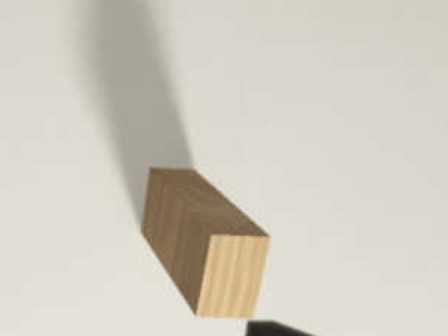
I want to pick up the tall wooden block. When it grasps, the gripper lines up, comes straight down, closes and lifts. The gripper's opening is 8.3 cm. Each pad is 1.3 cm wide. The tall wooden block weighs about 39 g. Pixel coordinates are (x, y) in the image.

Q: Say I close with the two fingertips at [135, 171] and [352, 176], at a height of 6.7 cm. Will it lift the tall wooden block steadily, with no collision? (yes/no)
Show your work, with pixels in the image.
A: Way in: clear.
Between the pads: nothing. They close 0.8 cm to the side of it.
Answer: no
